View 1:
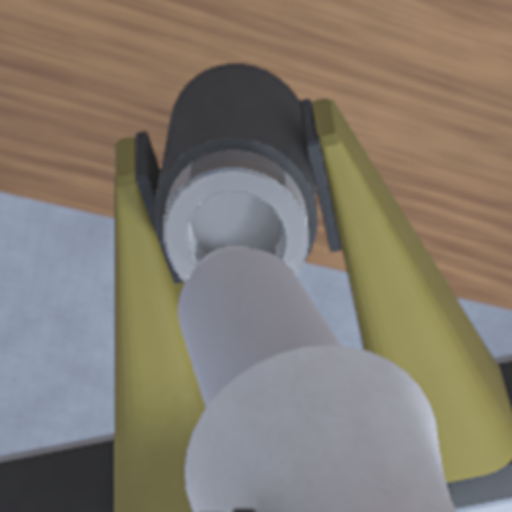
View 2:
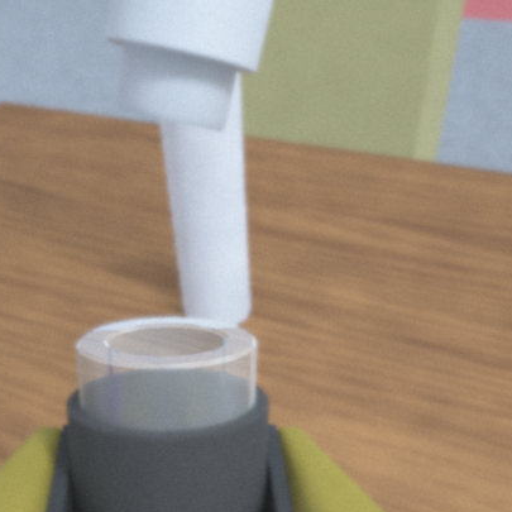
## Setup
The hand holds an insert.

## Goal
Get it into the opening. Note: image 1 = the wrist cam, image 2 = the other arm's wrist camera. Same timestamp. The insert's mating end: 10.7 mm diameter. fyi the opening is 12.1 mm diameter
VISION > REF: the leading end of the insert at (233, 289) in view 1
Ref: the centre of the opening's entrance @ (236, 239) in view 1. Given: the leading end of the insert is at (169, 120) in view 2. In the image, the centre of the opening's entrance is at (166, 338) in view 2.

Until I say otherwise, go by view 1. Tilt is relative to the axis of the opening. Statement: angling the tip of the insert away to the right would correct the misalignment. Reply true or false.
true

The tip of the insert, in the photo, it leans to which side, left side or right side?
left

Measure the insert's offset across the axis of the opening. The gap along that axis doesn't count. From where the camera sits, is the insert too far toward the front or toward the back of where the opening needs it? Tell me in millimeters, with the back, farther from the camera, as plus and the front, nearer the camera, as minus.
-2.9 mm

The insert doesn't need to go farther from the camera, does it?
Yes, it does.

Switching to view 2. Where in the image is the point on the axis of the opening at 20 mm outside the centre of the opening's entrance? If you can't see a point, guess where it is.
(162, 125)

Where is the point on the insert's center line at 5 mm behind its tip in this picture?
(180, 62)

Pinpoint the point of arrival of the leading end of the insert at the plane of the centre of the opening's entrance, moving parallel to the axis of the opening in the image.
(173, 331)

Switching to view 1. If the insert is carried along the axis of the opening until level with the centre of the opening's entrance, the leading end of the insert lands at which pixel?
(236, 217)

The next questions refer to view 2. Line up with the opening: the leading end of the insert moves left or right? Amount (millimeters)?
Left, 0.7 mm
